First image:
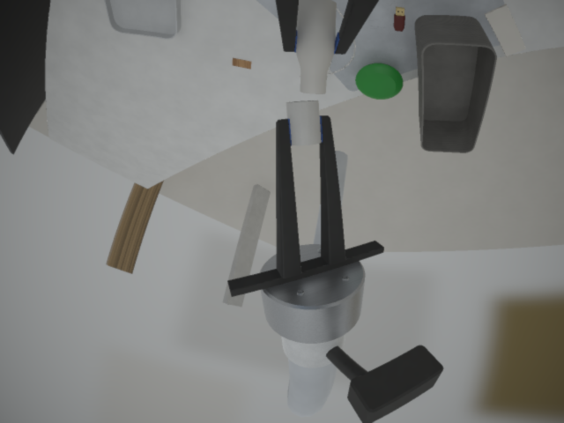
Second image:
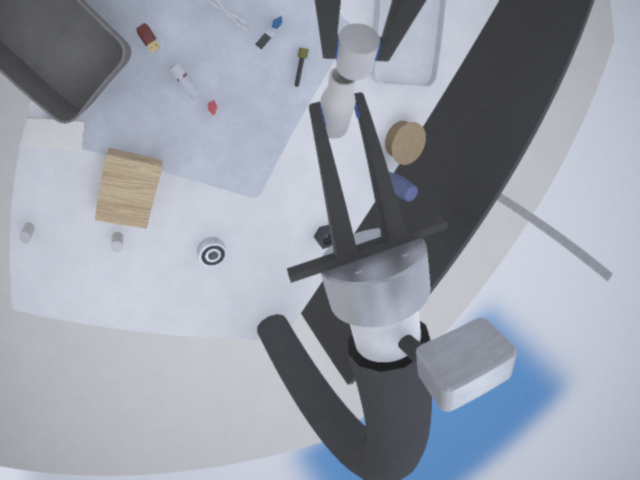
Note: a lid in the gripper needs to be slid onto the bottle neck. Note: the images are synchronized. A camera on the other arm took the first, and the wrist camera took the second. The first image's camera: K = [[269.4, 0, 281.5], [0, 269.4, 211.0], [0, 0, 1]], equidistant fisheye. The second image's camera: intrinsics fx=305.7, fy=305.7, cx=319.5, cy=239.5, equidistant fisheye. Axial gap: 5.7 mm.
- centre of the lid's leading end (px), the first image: (302, 101)
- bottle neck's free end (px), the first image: (312, 92)
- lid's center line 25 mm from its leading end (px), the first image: (305, 142)
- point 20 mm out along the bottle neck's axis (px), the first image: (310, 125)
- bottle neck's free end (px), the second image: (343, 75)
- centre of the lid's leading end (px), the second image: (353, 65)
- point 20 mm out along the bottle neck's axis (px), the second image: (348, 50)
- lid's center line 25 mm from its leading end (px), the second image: (359, 38)
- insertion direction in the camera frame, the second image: [-0.06, 0.17, 0.98]
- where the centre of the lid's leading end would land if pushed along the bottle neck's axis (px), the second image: (352, 72)
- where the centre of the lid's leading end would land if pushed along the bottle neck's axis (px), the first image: (302, 91)
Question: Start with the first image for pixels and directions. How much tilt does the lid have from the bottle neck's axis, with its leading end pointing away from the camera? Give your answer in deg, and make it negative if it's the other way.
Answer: 8
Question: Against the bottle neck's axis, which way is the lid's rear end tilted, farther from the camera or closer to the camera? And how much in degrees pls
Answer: closer, 8°
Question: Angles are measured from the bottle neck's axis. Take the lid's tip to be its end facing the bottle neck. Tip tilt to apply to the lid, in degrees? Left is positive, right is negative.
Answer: -7°
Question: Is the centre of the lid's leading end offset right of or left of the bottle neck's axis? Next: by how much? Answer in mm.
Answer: left, 5.9 mm
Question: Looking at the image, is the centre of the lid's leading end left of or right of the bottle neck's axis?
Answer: left
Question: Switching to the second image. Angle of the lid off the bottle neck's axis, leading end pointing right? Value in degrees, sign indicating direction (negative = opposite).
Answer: 1
